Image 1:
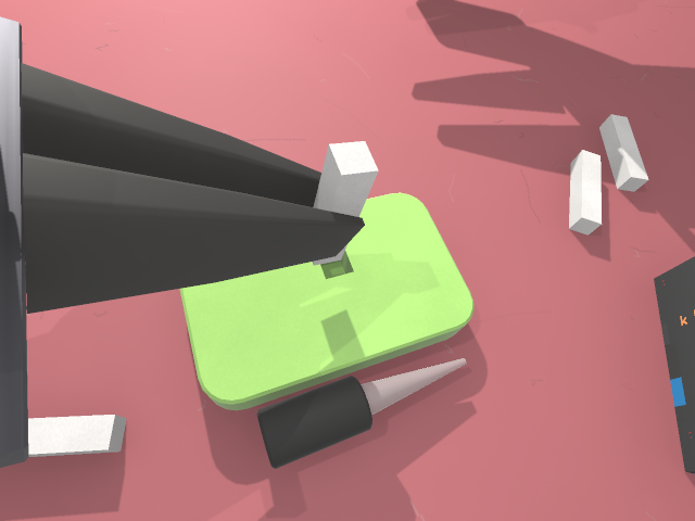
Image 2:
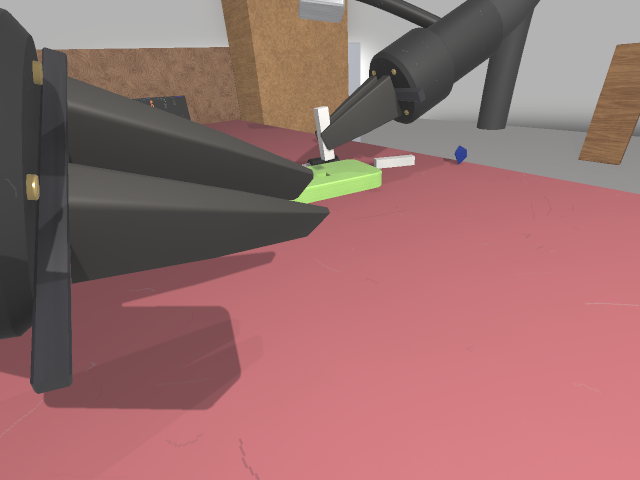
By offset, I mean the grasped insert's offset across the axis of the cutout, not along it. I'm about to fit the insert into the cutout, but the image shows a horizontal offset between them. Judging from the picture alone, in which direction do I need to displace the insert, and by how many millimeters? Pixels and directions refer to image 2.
Left, 5.6 mm.
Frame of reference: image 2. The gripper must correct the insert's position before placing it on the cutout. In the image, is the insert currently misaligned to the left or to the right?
To the right
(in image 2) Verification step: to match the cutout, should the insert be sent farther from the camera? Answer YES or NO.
NO
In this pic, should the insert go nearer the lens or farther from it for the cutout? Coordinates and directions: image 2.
Nearer
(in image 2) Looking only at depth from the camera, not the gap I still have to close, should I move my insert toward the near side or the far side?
Toward the near side.
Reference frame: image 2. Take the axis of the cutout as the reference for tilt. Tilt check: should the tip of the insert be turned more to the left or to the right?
left
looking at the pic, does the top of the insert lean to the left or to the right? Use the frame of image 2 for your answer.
left
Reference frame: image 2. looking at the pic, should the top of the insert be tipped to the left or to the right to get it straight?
right
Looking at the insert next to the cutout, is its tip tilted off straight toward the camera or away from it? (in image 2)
Its tip is tilted off away from the camera.
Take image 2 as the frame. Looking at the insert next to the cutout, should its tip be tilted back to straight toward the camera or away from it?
Its tip should be tilted back toward the camera.
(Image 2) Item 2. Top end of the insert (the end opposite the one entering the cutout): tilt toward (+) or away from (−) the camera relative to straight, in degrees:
2°
